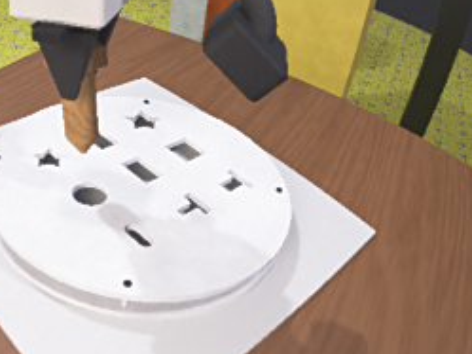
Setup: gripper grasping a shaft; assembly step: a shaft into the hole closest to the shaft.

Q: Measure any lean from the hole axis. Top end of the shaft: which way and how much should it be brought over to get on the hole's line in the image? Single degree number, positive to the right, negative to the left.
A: 5.7°

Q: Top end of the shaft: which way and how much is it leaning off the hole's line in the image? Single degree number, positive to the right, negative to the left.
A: -5.7°

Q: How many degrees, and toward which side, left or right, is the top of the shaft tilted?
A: 5.7 degrees, left

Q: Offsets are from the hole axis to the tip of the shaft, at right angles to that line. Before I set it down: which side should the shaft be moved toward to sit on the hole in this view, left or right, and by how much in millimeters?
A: Right, 6 millimeters

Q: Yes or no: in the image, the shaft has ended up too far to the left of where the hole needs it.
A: Yes

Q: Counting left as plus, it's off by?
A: 6 mm
